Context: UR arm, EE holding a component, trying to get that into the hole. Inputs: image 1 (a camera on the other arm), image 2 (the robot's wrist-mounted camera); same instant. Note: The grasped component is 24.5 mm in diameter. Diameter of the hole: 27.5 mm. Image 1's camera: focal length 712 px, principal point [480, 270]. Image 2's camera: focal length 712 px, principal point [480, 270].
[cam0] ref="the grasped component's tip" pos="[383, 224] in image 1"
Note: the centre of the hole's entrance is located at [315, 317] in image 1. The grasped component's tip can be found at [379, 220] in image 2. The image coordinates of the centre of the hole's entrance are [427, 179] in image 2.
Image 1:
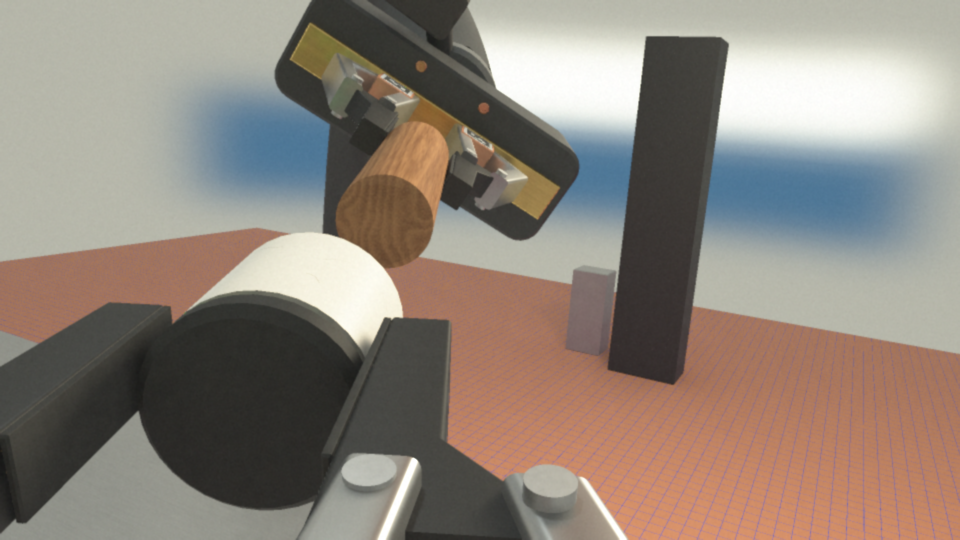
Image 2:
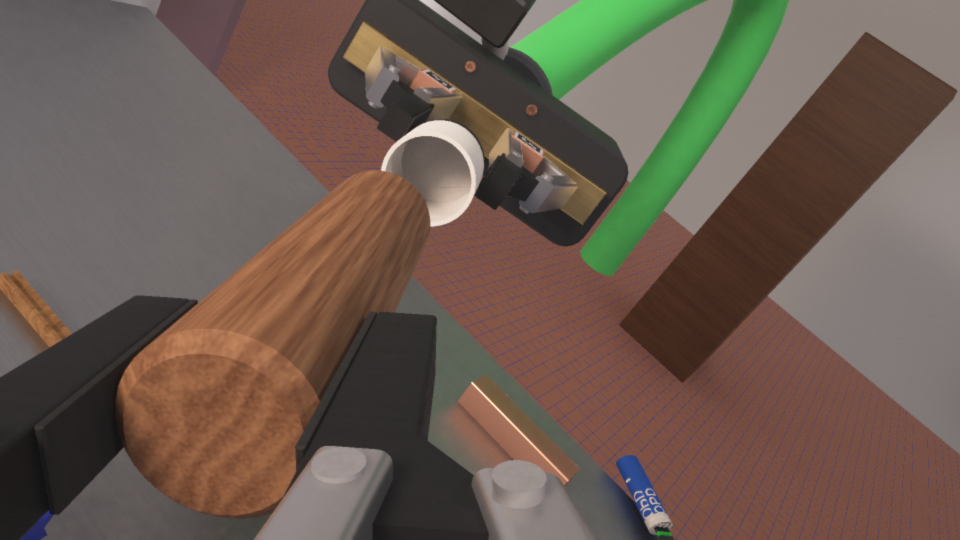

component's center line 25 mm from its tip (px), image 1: [395, 199]
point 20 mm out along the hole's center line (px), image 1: [340, 278]
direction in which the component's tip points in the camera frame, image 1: [0.00, 0.34, -0.94]
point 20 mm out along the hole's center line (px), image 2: [416, 193]
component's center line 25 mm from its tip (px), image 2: [355, 251]
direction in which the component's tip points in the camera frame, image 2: [0.06, -0.32, 0.94]
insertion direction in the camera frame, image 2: [0.10, -0.32, 0.94]
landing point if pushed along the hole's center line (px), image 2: [422, 172]
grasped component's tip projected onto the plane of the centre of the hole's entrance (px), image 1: [330, 312]
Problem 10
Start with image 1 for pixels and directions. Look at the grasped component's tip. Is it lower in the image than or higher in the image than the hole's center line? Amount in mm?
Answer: higher, 0.9 mm
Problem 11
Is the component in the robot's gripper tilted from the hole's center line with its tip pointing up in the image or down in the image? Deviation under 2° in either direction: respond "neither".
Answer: neither
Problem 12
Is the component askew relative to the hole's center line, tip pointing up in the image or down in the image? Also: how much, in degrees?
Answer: down, 1°
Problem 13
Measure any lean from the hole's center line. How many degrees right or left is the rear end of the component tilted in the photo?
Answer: 2° left.
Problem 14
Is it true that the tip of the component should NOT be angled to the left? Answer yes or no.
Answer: no
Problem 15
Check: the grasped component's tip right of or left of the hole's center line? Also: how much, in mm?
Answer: right, 2.6 mm
